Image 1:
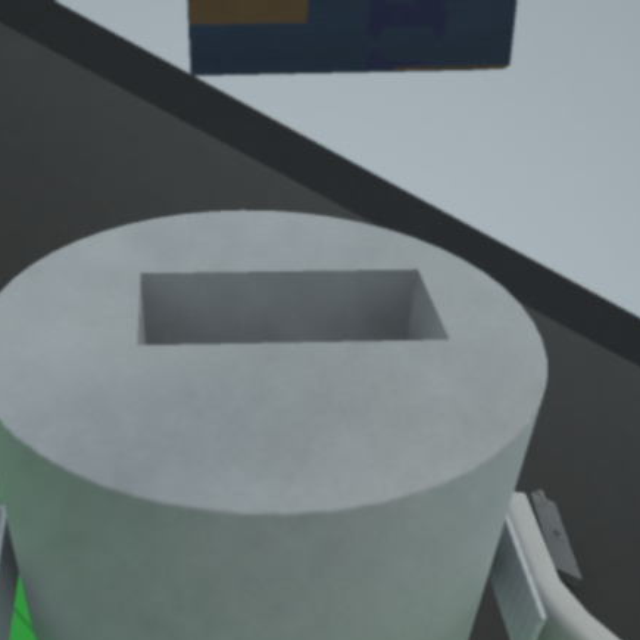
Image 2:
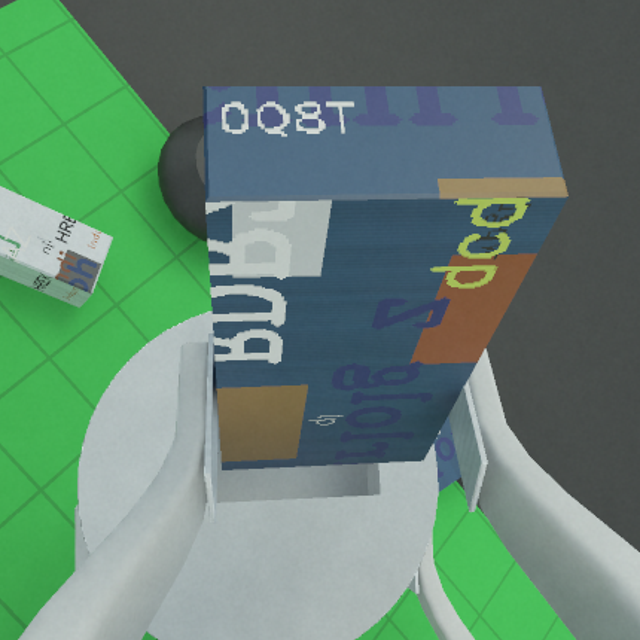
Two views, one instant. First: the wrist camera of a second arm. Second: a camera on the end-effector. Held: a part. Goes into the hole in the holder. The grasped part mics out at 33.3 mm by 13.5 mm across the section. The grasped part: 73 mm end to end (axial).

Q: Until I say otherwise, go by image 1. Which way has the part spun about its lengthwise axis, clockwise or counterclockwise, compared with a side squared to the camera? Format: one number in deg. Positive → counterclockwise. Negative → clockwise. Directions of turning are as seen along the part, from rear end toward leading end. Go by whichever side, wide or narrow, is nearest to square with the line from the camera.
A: 9
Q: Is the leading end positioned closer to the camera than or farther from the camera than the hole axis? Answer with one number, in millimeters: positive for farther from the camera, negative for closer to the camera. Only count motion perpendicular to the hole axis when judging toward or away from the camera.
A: 2.4
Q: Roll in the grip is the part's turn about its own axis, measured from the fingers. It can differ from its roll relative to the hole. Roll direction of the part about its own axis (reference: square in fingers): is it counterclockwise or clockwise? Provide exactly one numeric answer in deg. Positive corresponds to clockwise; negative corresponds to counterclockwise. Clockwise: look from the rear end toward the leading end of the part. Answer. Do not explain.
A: -1
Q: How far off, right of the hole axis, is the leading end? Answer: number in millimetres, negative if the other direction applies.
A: 4.4
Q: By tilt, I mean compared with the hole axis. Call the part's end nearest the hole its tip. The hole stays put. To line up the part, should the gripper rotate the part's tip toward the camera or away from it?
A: Rotate the tip 16° away from the camera.
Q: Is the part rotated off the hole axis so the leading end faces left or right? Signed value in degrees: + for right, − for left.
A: 3
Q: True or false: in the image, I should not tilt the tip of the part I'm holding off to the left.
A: False
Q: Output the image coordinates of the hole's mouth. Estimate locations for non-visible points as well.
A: [287, 304]
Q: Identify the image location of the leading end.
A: [341, 72]
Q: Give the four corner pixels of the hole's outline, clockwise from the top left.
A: [140, 273], [417, 269], [449, 339], [137, 345]
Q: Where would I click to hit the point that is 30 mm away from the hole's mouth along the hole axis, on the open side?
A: [302, 49]
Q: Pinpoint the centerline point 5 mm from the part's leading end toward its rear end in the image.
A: [342, 20]
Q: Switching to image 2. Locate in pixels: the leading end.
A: [320, 428]
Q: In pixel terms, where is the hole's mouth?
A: [281, 451]
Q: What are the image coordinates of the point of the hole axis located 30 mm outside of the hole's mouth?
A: [294, 437]
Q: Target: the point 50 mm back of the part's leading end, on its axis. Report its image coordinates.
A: [354, 270]
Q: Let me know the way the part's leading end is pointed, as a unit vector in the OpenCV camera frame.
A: [-0.08, 0.45, 0.89]
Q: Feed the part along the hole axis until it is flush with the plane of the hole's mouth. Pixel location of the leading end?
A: [304, 441]
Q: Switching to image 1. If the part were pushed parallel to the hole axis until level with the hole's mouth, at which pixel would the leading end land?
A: [321, 297]
